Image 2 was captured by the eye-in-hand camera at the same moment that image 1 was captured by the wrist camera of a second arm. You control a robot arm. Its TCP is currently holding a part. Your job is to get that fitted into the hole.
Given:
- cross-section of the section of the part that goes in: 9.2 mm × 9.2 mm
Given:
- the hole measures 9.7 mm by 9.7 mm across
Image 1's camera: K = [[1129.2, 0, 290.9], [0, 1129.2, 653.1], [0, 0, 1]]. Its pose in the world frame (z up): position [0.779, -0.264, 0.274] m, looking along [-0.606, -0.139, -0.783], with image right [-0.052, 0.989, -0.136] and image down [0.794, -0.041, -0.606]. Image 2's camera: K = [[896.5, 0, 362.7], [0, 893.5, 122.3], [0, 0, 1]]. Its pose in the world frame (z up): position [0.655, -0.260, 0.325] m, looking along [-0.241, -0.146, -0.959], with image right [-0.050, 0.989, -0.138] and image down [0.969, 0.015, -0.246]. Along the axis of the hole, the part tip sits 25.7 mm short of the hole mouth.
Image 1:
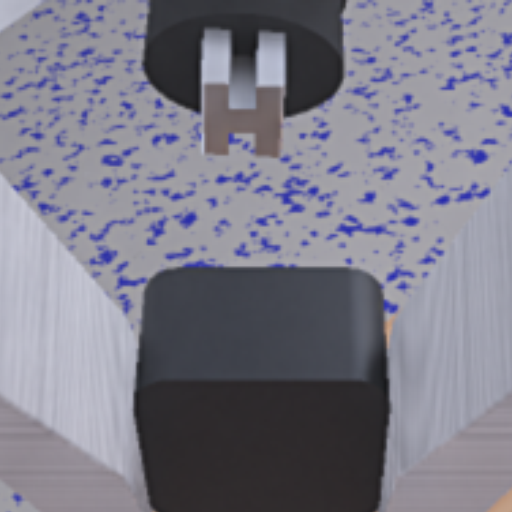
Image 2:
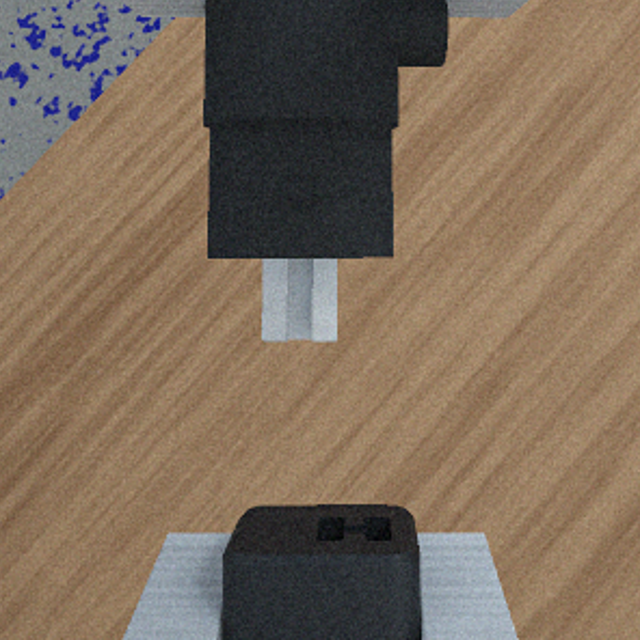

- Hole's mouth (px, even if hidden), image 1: [301, 340]
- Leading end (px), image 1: [242, 121]
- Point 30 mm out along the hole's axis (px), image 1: [300, 162]
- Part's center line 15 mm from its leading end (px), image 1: [244, 45]
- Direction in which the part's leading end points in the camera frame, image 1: [0.00, 0.85, -0.52]
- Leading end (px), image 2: [300, 338]
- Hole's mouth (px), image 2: [354, 528]
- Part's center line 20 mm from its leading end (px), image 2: [301, 180]
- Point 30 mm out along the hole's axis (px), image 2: [353, 298]
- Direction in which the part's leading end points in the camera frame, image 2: [0.00, 0.99, -0.14]
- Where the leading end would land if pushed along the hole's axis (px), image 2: [298, 550]
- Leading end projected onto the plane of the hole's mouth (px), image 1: [236, 278]
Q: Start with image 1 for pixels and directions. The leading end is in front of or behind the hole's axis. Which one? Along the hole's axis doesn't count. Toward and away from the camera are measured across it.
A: In front
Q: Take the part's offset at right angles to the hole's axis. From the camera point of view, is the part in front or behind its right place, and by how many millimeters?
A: In front, 8.3 mm
